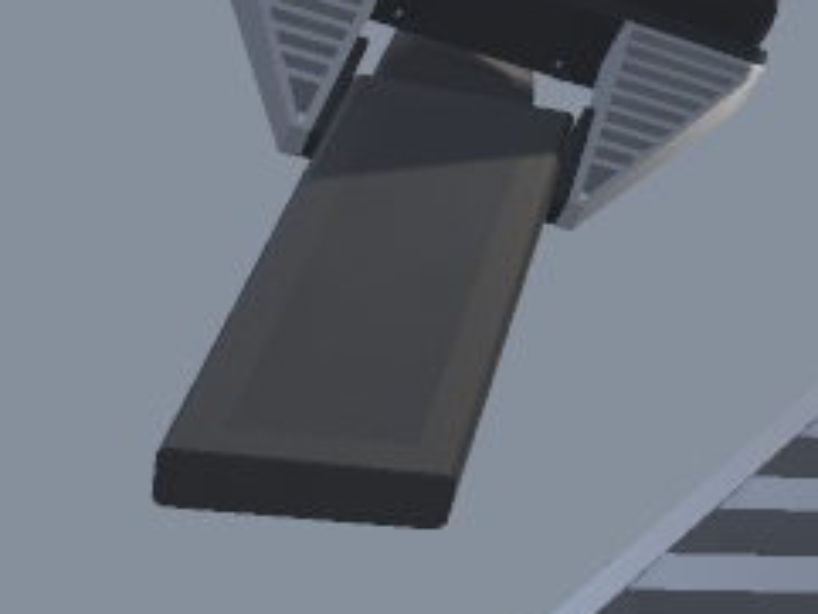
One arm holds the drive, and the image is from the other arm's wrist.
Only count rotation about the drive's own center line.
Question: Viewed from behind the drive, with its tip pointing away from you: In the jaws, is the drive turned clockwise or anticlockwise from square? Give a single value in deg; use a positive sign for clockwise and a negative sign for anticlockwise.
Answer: 10

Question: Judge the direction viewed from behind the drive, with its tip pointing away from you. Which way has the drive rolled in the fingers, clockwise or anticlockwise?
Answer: Clockwise
